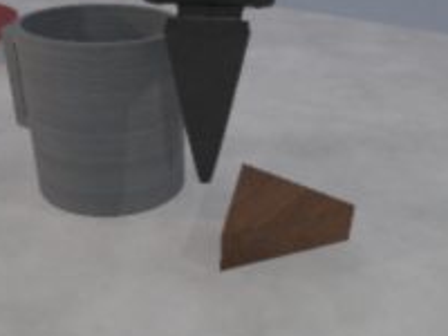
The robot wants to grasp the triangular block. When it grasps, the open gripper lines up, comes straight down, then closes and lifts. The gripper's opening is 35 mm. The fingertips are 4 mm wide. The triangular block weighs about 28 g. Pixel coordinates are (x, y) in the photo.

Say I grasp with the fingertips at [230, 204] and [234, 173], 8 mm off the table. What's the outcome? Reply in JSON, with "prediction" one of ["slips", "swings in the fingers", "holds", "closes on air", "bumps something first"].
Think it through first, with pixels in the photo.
Way in: a finger hits the triangular block at [236, 185].
Answer: {"prediction": "bumps something first"}
